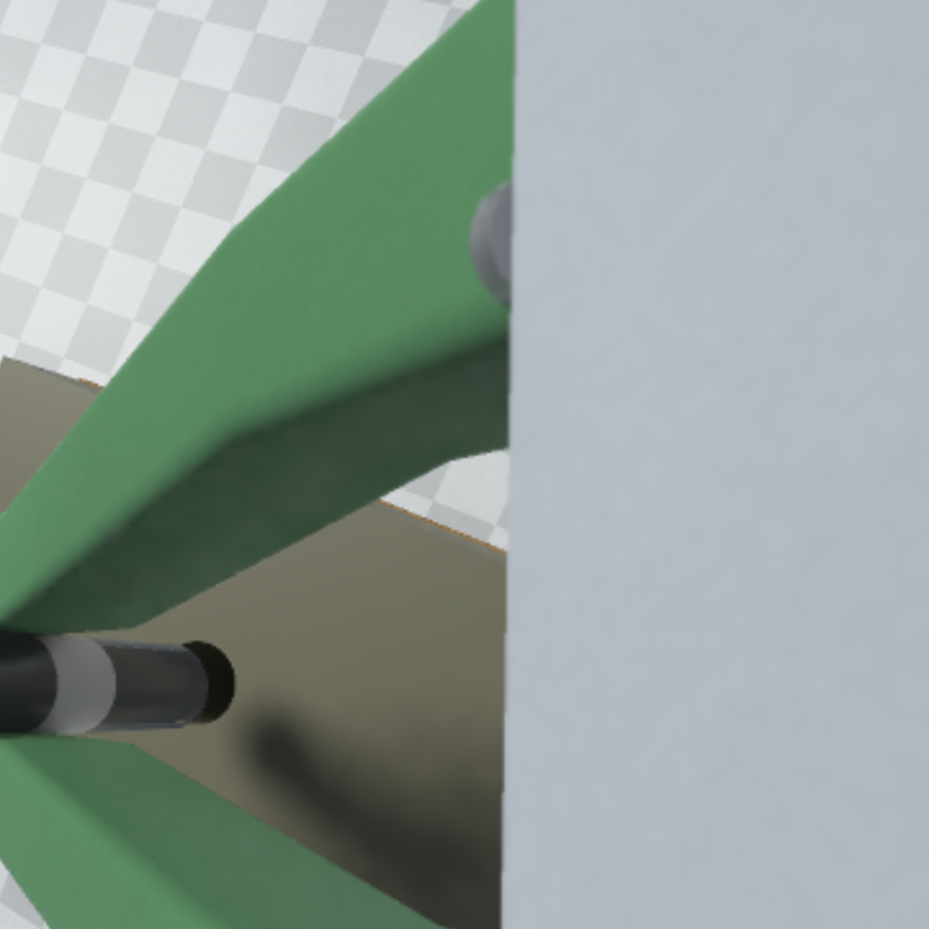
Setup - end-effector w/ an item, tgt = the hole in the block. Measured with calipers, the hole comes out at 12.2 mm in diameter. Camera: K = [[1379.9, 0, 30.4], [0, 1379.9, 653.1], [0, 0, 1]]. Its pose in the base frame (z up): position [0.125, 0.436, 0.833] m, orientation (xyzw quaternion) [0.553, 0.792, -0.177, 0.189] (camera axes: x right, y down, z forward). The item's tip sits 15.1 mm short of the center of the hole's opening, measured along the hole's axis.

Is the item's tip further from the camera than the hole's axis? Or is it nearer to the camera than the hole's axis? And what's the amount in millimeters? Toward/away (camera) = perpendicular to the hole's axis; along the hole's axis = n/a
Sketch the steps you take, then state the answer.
Tip at [172, 686], hole at [196, 683]
Gap along the axis ≈ 15.1 mm
Pushed straight in, it lands at [218, 683]
Its miss has a component of 21.8 px nearer to the camera
Scale that way ≈ 6.33 px/mm
Offset = 21.8 / 6.33 = 3.4 mm
Answer: nearer, 3.4 mm
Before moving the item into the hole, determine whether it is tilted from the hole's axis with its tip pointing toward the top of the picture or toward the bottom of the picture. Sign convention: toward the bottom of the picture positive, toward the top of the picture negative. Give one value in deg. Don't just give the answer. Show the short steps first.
Tip at [172, 686]
30 mm back along its center line: [54, 684]
If it were straight, that would be at [59, 694]
The difference has a component of 10.4 px toward the top of the picture
At about 8.58 px/mm, that's 10.4 / 8.58 = 1.2 mm
Its tail end leans asin(1.2 / 30) = 2° that way, so its tip points toward the bottom of the picture
Answer: 2
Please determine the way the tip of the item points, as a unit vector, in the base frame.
[-0.06, 0.04, -1.00]
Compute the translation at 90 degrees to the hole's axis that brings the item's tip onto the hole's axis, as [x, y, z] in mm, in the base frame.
[1.0, -3.3, -0.1]
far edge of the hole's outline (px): [159, 685]
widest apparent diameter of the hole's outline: 84 px
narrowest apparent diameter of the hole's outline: 76 px
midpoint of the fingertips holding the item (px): [1, 682]
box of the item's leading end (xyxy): [139, 648, 207, 725]
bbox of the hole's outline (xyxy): [159, 641, 235, 724]
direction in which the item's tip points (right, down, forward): [0.55, 0.03, 0.84]
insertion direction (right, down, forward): [0.53, -0.01, 0.85]
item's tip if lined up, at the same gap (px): [149, 685]
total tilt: 3 degrees
